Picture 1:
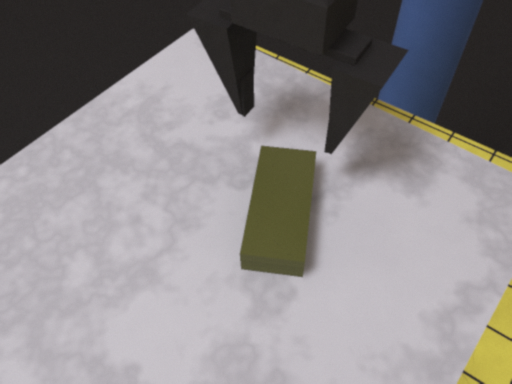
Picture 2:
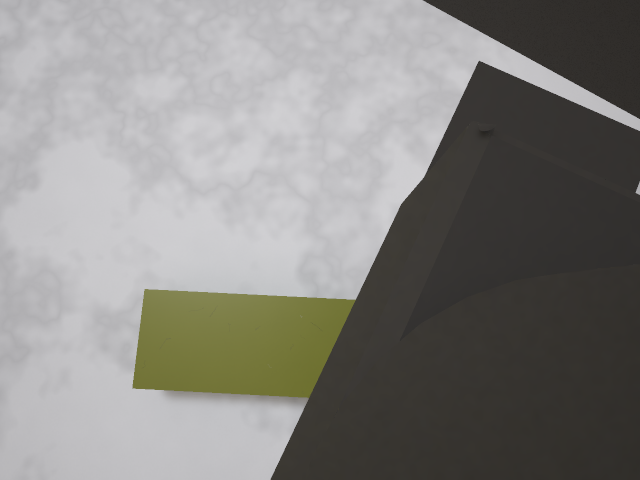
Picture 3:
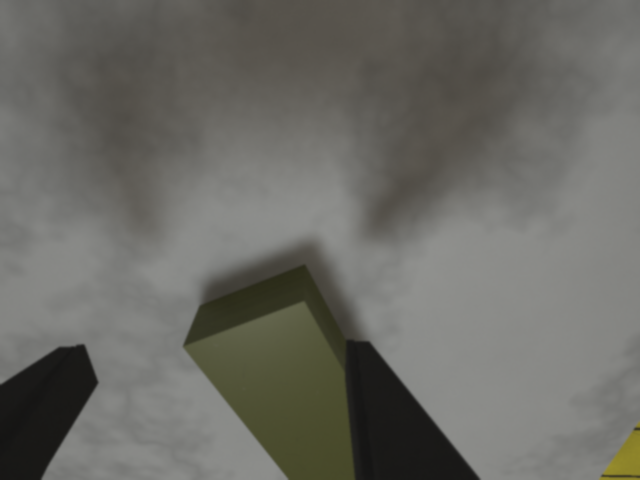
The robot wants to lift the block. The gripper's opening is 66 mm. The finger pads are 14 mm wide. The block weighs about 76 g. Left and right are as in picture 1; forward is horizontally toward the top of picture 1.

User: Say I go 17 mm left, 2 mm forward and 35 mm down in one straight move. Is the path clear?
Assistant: No
